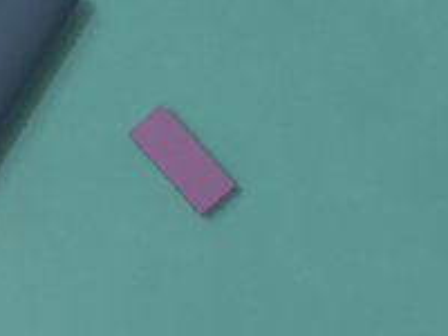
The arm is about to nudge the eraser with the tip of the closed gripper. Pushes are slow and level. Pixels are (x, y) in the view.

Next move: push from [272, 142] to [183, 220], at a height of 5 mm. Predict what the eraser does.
It slides, and turns clockwise by about 55° (seen from above).
